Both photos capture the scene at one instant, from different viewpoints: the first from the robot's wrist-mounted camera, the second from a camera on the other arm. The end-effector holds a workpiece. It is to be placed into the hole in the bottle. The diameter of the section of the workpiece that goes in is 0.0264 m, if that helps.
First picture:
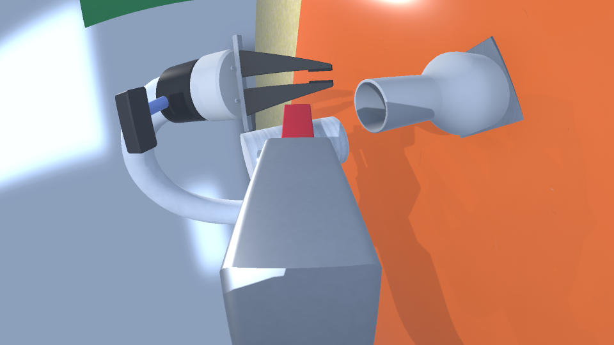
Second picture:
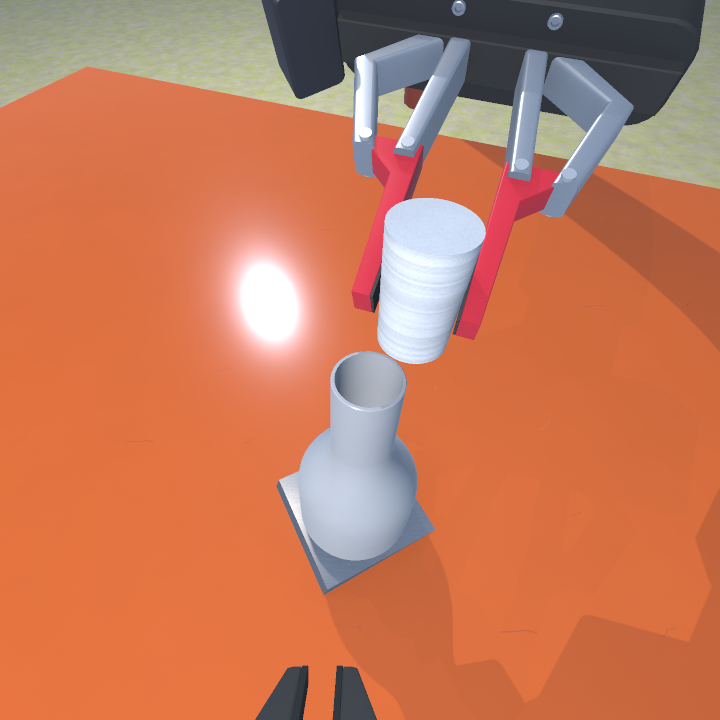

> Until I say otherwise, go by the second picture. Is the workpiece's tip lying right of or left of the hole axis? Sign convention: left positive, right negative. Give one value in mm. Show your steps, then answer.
Tip at (411, 337), hole at (368, 379)
Gap along the axis ≈ 23.3 mm
Pushed straight in, it lands at (403, 377)
Its miss has a component of 34.1 px right
Scale that way ≈ 2.56 px/mm
Offset = 34.1 / 2.56 = 13.3 mm
Final answer: -13.3
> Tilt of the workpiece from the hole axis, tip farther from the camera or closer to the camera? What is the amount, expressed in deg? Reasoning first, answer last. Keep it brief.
If it were straight, the workpiece would be seen about 44° from end-on
It's seen about 44° from end-on
Its back end leans 44 - 44 = 0°
Final answer: 0 degrees
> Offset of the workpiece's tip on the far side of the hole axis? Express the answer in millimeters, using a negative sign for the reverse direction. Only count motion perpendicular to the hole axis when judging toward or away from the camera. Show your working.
The second picture: tip at (411, 337), hole at (368, 379)
The first picture: tip at (335, 140), hole at (369, 106)
Let g be the gap along the axis, d the offset away from the second picture's camera, and s the offset to the right in the second picture
s ≈ 13.3 mm
In the second picture it looks 16.4 mm out along the axis: 0.62 g + 0.79 d - 0.05 s = 16.4
In the first picture it looks 20.0 mm out along the axis: 0.81 g - 0.55 d + 0.23 s = 20.0
Solving: g = 23.2 mm, d = 3.4 mm
Final answer: 3.4
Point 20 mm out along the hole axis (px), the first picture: (337, 112)
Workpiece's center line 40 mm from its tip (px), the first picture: (259, 160)
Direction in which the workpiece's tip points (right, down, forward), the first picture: [0.91, -0.27, 0.31]
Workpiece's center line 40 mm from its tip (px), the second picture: (431, 241)
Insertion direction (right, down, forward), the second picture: [-0.05, 0.65, 0.76]
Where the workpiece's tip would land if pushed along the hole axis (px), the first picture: (372, 131)
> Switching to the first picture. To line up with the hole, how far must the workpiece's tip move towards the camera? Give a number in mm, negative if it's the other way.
2.9
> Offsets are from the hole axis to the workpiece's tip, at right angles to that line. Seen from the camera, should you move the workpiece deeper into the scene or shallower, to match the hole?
Shallower
